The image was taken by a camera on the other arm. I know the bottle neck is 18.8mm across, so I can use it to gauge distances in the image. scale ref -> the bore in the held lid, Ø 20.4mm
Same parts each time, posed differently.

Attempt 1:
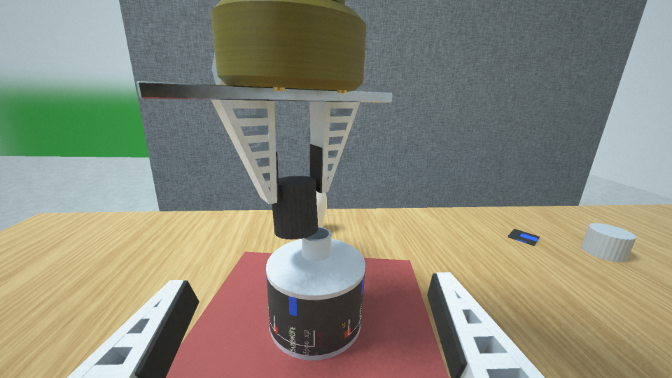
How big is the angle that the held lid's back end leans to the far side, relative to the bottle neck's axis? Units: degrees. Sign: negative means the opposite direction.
6
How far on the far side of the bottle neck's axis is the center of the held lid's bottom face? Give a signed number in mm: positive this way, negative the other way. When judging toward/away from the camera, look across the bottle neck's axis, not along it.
-3.8
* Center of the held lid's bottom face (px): [296, 230]
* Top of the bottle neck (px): [316, 233]
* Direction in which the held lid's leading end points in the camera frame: [0.03, 0.97, 0.24]

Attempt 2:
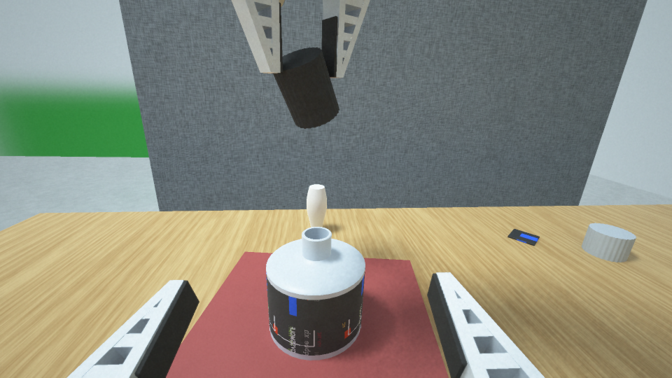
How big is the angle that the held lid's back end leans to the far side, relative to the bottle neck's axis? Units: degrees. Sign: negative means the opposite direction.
-23
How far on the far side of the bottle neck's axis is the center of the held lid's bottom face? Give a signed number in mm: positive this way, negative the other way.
3.0
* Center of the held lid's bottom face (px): [316, 115]
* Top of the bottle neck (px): [316, 233]
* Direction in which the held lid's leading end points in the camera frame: [0.26, 0.70, 0.67]

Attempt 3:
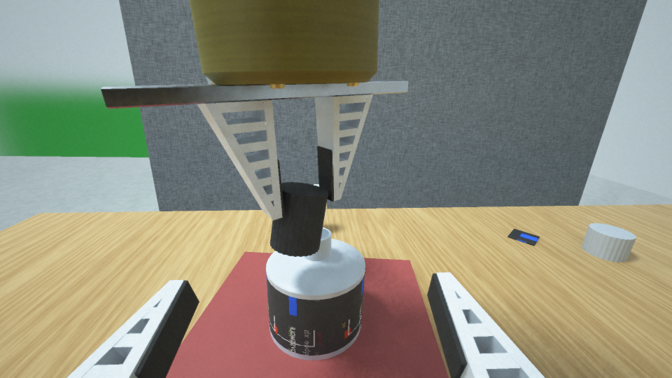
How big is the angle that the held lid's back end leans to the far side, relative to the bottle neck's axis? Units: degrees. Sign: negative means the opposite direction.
5
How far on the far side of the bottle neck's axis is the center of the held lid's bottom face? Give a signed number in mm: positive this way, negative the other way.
-25.0
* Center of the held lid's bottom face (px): [295, 244]
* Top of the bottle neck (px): [316, 233]
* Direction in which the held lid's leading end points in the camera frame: [-0.17, 0.96, 0.22]

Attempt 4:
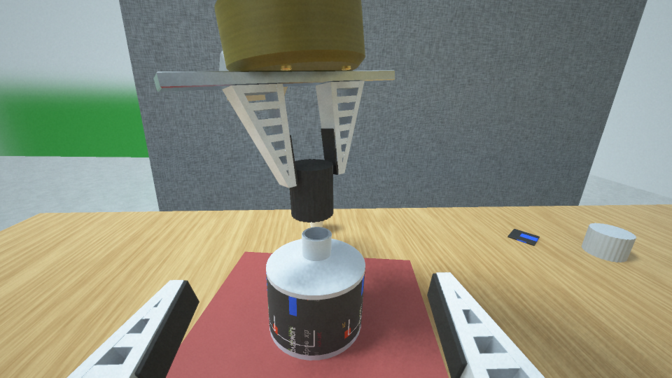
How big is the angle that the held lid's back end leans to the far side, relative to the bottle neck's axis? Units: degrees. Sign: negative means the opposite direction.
-1
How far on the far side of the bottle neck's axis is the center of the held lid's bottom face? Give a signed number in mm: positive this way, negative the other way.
2.5
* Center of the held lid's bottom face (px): [312, 212]
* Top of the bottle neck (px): [316, 233]
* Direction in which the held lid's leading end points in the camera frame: [0.00, 0.94, 0.35]

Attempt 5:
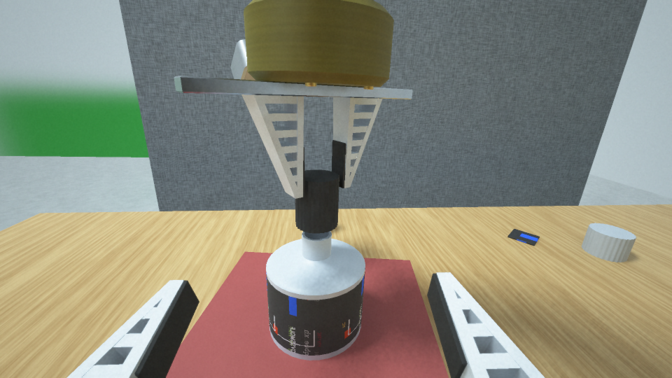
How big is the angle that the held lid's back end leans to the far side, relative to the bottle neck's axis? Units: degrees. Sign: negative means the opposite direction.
0
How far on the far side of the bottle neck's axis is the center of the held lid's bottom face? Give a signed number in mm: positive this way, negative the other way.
0.0
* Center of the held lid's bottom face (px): [316, 223]
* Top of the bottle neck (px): [316, 233]
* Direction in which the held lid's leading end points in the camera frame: [-0.04, 0.95, 0.32]

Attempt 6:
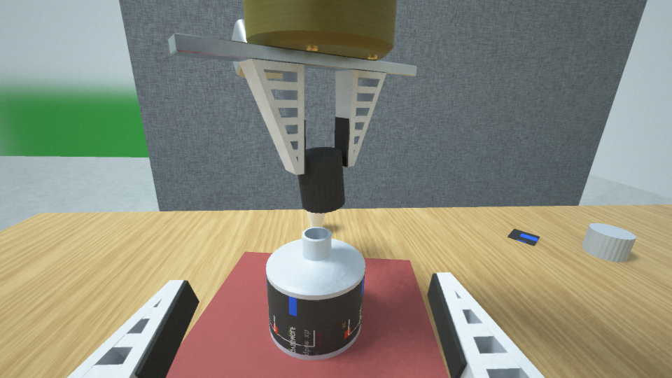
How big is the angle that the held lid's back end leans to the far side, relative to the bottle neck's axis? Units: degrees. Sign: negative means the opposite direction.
-5
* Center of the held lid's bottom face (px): [323, 202]
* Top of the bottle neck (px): [316, 233]
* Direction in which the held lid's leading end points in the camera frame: [0.06, 0.91, 0.41]

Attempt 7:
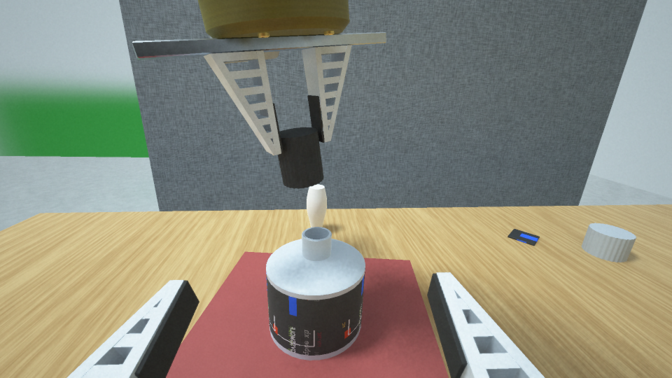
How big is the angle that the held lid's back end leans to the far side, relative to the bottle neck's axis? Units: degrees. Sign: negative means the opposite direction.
-5
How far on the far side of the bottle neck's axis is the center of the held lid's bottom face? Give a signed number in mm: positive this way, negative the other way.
15.8
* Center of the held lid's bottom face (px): [303, 180]
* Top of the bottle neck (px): [316, 233]
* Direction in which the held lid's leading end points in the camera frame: [0.09, 0.91, 0.41]
